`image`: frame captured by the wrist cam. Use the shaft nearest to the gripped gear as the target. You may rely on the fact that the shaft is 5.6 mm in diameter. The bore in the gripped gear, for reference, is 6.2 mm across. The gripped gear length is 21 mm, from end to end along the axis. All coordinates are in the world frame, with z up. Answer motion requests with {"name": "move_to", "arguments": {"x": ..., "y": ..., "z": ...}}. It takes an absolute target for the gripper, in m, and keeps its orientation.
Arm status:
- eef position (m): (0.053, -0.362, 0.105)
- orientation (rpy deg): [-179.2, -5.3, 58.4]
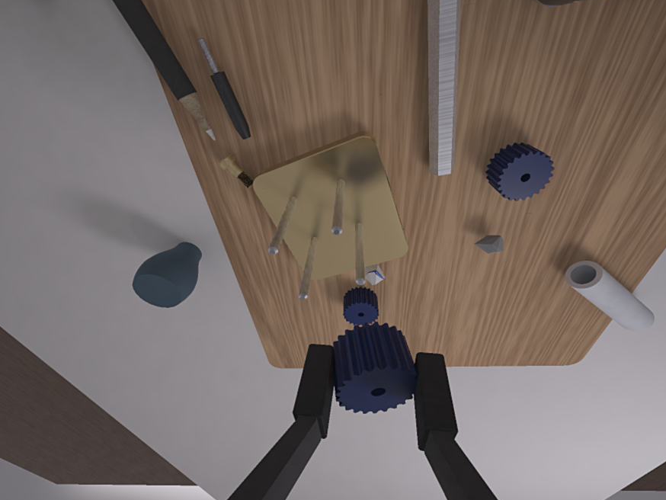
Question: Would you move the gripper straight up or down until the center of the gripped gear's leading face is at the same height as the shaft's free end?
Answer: {"name": "move_to", "arguments": {"x": 0.053, "y": -0.362, "z": 0.062}}
